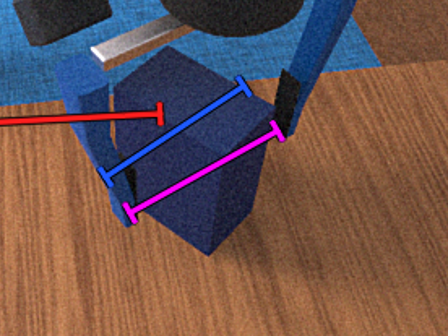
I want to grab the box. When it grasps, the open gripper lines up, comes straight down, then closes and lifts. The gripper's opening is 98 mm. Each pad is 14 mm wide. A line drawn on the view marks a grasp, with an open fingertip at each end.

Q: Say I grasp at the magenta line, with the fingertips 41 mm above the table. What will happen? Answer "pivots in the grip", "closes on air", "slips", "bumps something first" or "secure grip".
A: secure grip
